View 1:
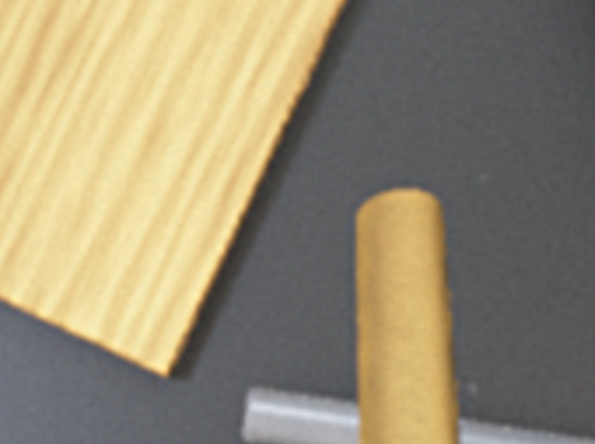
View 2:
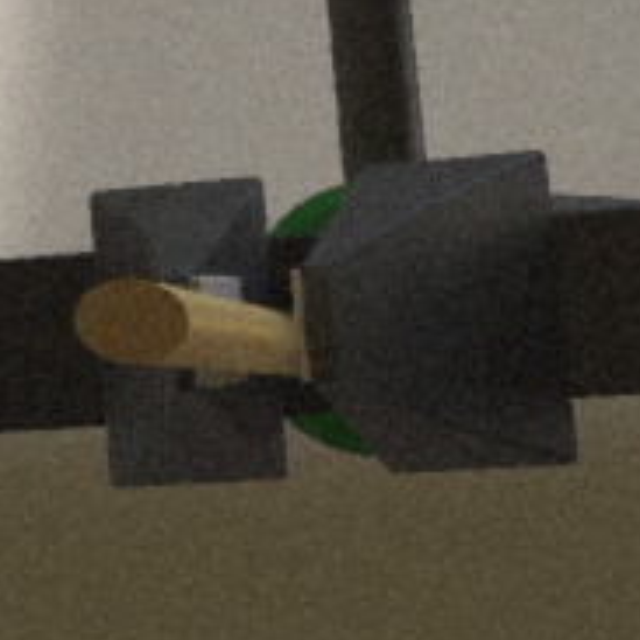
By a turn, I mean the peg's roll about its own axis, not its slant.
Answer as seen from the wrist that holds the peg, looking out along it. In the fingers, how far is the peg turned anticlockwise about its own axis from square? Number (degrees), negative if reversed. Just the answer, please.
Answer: 8

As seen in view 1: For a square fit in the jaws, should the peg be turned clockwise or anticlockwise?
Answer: clockwise
